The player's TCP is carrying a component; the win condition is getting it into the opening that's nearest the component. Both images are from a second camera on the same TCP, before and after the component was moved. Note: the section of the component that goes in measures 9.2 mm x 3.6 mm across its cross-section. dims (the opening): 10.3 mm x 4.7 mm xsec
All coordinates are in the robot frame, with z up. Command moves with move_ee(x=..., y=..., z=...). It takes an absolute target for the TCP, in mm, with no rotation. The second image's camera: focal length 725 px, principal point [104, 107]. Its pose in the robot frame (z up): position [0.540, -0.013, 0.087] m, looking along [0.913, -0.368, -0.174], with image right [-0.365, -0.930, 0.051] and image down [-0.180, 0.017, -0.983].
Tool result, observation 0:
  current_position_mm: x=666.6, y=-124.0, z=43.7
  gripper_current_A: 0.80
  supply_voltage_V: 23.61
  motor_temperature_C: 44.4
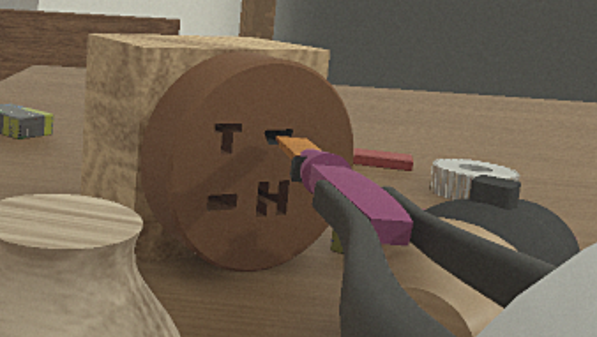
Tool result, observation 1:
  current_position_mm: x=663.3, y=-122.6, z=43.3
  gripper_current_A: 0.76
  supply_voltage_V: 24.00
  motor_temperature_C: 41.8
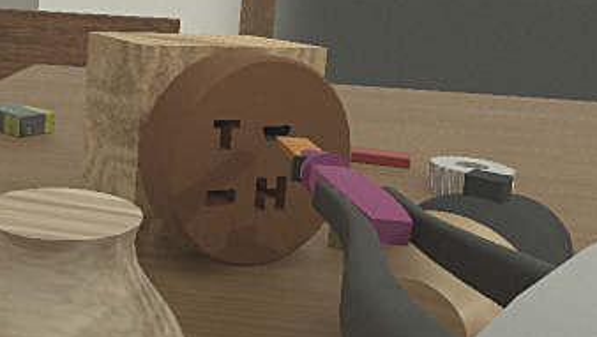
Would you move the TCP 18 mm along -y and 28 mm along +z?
move_ee(x=663.3, y=-140.6, z=71.3)
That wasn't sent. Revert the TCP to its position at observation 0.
move_ee(x=666.6, y=-124.0, z=43.7)
